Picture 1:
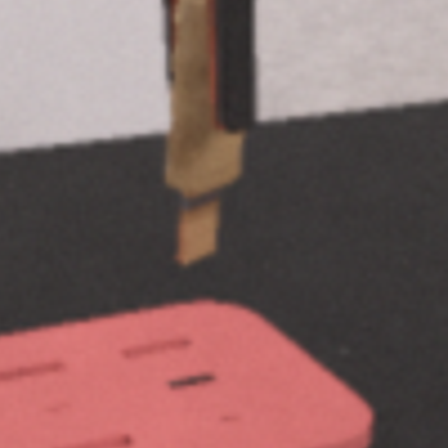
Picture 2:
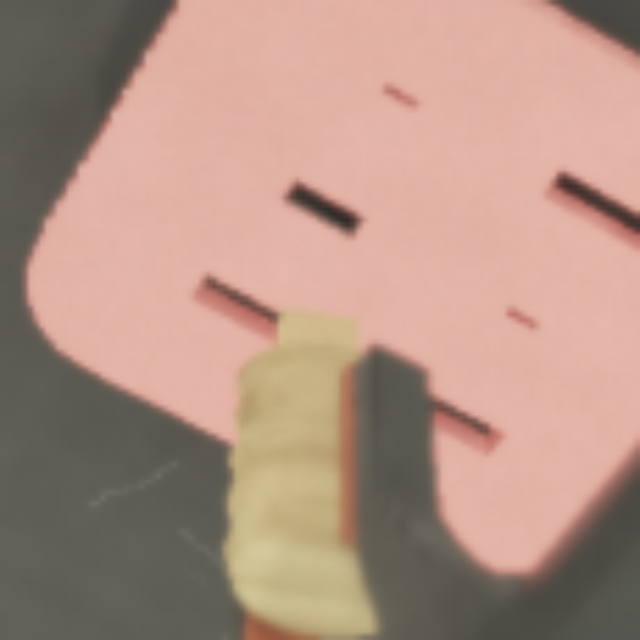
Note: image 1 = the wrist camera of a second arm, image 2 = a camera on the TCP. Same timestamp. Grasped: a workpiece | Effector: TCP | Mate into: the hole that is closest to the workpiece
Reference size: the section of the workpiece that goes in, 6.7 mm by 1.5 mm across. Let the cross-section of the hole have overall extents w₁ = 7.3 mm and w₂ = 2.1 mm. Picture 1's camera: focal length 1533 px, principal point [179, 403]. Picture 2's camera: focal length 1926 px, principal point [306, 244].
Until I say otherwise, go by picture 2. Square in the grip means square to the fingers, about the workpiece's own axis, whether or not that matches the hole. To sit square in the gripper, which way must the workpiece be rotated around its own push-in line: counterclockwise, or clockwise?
It must be rotated clockwise, by 20 degrees.
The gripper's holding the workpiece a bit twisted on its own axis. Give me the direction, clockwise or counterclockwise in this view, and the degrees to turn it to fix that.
Clockwise, 20°
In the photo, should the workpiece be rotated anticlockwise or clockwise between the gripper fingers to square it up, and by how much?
It should be rotated 20° clockwise between the fingers.
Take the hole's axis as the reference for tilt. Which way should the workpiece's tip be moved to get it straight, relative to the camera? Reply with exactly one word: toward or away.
toward
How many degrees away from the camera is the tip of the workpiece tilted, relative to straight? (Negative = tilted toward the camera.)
7°
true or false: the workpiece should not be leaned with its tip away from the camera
true
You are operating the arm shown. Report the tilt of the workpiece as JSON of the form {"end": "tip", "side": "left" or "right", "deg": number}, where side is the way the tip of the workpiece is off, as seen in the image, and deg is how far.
{"end": "tip", "side": "left", "deg": 3}
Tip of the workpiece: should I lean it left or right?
Right.
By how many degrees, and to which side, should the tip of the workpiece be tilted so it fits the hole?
3° to the right
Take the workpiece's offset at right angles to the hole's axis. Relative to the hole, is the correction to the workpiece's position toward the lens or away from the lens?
Away from the lens
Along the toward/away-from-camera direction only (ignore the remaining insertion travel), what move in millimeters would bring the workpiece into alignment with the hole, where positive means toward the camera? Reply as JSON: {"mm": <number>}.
{"mm": -1.3}
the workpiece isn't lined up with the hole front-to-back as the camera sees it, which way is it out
forward, toward the camera
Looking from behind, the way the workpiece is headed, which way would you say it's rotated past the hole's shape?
Counterclockwise.
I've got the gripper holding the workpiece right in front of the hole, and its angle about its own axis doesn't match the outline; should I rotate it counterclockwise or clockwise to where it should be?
Rotate it 20° clockwise.
